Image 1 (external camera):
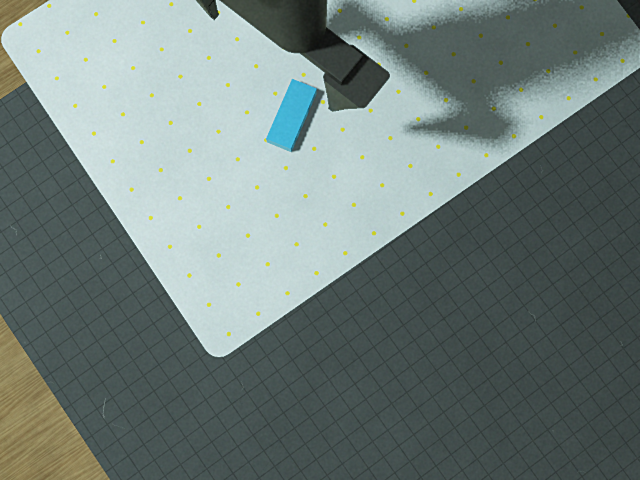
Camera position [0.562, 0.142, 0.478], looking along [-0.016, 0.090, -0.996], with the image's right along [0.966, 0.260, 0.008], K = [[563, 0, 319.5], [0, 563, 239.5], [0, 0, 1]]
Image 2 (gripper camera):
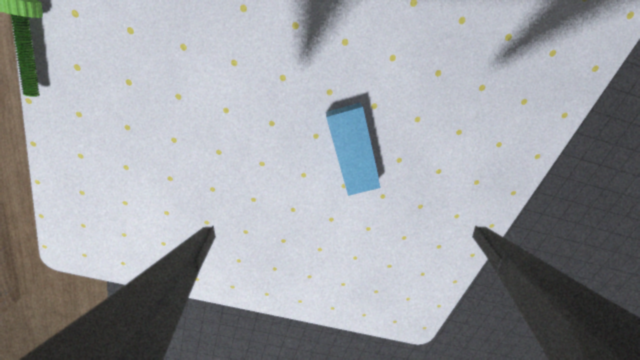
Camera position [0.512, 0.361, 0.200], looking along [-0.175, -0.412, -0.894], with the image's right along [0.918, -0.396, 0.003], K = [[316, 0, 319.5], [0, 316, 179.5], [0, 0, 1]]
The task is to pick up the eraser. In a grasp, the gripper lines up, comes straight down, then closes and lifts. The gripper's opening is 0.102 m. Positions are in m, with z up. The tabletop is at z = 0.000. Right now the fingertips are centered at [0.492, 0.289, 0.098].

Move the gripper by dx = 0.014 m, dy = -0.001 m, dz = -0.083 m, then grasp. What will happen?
The fingers miss it, and close on air.
